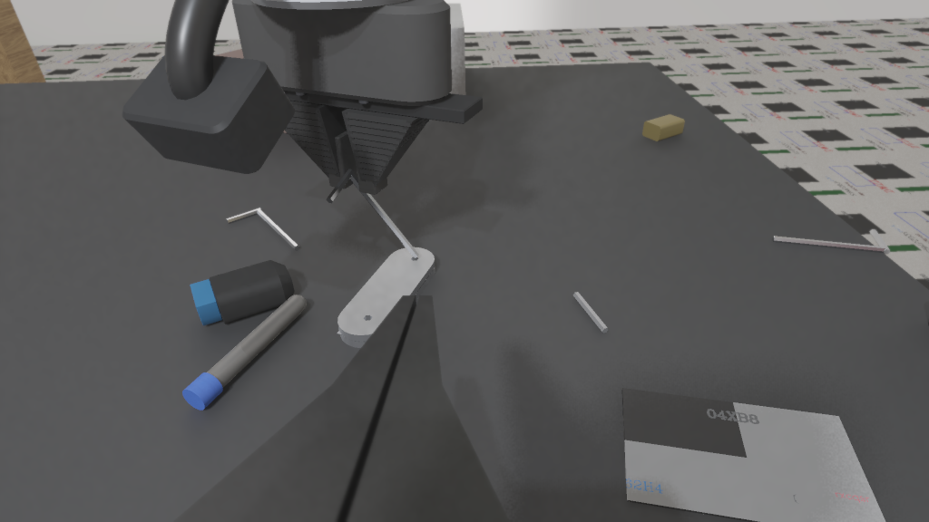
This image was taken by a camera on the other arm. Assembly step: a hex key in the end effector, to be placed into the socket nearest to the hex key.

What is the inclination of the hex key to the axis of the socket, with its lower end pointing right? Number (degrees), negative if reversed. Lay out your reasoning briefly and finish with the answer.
Lower end at (416, 256)
50 mm back along its center line: (362, 189)
If it were straight, that would be at (409, 175)
The difference has a component of 49.2 px left
At about 1.96 px/mm, that's 49.2 / 1.96 = 25.1 mm
Its rear end leans asin(25.1 / 50) = 30° that way, so its lower end points right
So: 30
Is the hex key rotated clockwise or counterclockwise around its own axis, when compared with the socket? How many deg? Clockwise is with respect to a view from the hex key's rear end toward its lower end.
Can't tell exactly from this view: probably between 23 deg clockwise and 43 deg counterclockwise. A closer look or another angle would help.
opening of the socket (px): (414, 258)
